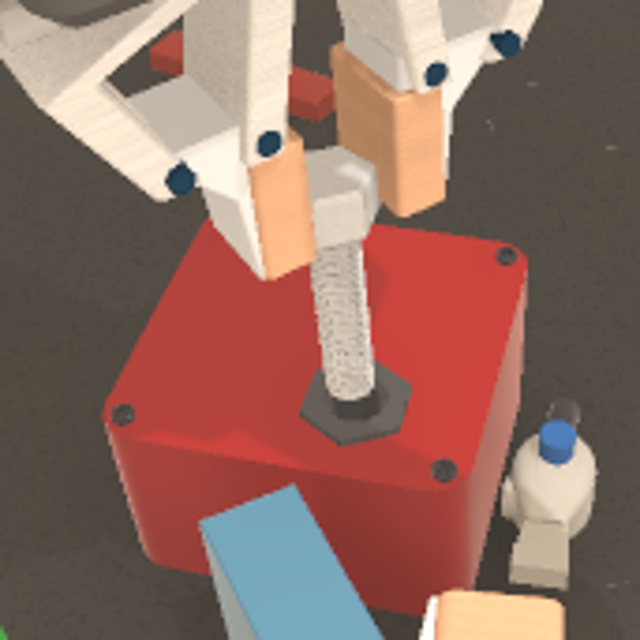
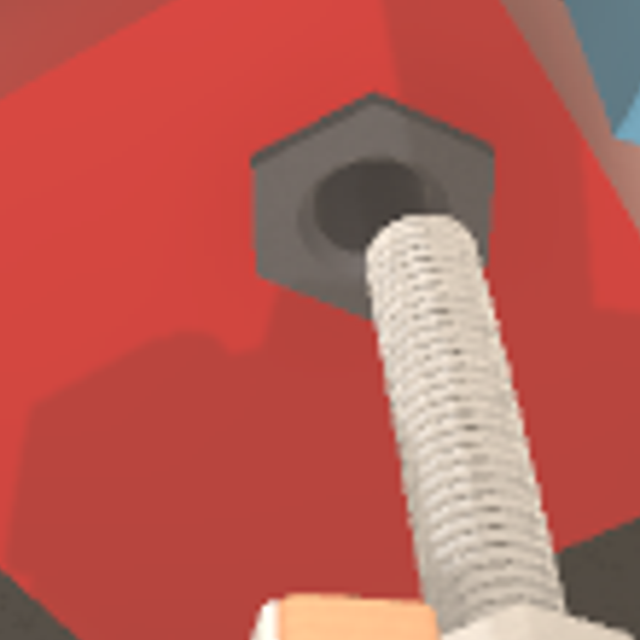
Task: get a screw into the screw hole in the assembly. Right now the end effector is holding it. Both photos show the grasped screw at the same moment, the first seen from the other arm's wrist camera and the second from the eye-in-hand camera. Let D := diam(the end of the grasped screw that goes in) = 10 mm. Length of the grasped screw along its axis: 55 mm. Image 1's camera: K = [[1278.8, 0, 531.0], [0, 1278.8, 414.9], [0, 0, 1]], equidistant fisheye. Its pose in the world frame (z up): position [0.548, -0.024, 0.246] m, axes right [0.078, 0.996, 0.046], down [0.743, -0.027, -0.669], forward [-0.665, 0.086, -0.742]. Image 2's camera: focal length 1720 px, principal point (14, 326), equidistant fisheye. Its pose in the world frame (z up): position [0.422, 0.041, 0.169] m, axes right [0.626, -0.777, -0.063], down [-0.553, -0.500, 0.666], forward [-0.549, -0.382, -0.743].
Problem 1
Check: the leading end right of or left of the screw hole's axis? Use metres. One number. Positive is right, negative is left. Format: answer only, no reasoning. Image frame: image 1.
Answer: -0.0008
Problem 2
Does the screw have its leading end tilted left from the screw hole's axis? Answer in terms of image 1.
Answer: No
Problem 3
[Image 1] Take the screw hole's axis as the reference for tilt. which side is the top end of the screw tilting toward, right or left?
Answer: left
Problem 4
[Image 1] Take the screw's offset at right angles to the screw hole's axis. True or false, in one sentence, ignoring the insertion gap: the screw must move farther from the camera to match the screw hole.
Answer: True, it must move farther from the camera.
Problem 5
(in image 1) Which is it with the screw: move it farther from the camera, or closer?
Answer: Move it farther from the camera, 3.8 mm.
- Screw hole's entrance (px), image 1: (356, 397)
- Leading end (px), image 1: (350, 383)
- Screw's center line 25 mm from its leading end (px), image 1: (340, 294)
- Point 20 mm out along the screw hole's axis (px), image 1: (350, 329)
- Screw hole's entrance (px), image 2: (373, 217)
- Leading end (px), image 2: (420, 256)
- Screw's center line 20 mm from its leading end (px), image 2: (457, 424)
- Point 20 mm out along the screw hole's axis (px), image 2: (397, 371)
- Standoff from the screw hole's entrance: 0.0085 m
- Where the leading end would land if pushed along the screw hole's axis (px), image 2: (409, 195)
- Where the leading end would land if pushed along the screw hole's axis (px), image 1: (353, 411)
